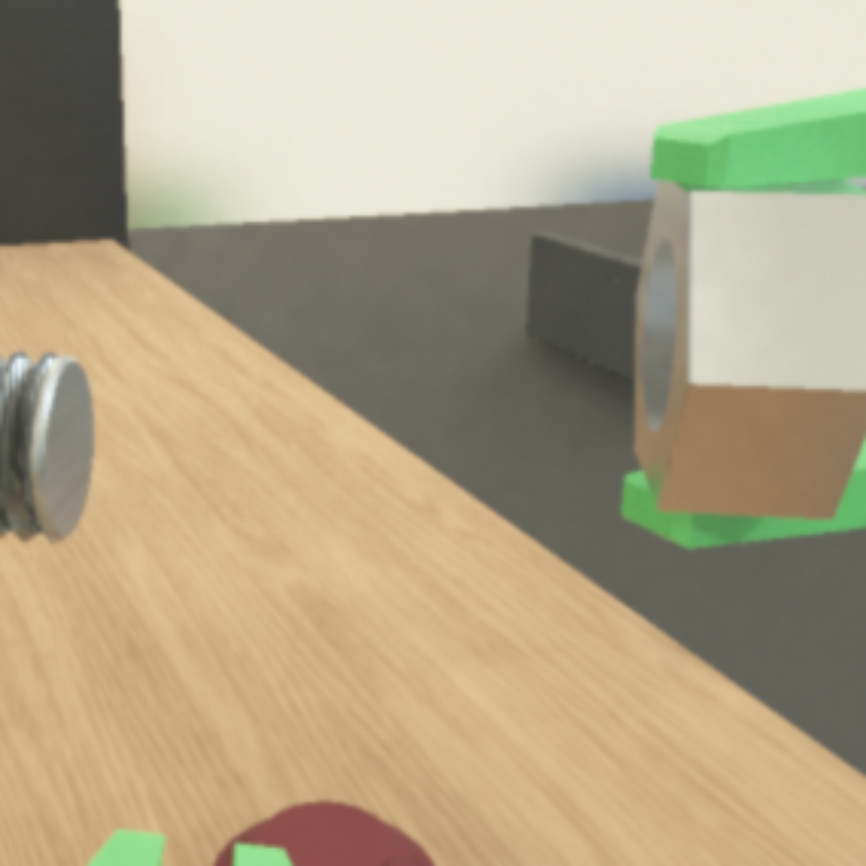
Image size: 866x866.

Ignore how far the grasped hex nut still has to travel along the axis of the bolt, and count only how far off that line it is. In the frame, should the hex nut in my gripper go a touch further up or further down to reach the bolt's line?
down

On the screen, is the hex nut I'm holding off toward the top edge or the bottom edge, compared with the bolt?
top

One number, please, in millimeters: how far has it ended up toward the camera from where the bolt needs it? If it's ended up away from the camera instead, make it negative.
-9.3 mm
